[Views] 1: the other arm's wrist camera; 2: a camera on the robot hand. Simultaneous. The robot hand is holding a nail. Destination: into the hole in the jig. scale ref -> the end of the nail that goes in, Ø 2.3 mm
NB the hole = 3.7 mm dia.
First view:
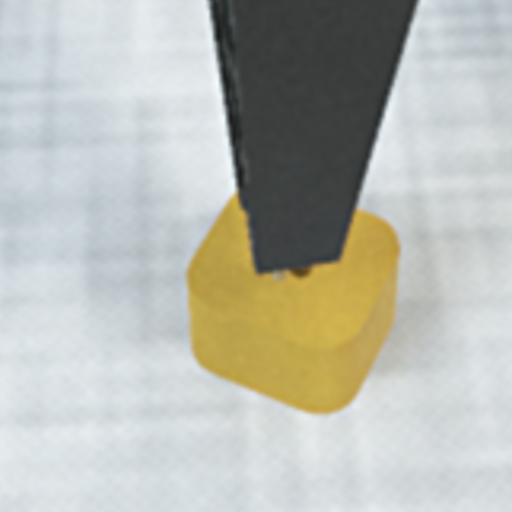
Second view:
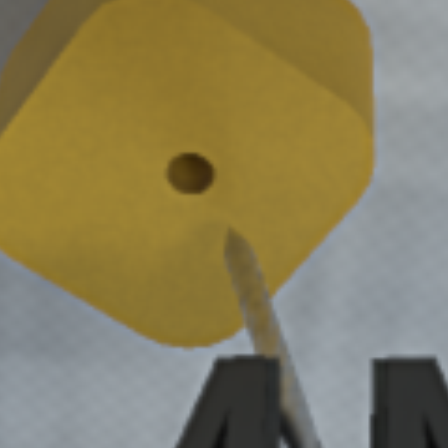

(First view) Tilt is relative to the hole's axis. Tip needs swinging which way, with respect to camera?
Toward the camera.
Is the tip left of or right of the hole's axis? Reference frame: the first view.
left
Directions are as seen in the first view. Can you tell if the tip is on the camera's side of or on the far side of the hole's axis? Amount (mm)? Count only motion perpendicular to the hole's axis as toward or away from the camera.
4 mm to the camera's side
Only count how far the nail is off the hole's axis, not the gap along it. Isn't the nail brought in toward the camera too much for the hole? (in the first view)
Yes
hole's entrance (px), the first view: (301, 267)
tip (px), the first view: (278, 282)
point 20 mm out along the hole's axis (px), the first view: (302, 178)
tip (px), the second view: (230, 227)
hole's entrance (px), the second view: (190, 174)
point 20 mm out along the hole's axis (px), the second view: (173, 328)
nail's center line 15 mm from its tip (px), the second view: (267, 340)
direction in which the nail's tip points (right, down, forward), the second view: [-0.20, -0.63, 0.75]
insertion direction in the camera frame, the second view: [0.02, -0.65, 0.76]
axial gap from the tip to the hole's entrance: 1 mm
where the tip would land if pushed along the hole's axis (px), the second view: (230, 217)
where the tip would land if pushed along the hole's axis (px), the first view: (278, 288)
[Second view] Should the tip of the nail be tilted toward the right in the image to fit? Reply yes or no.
yes
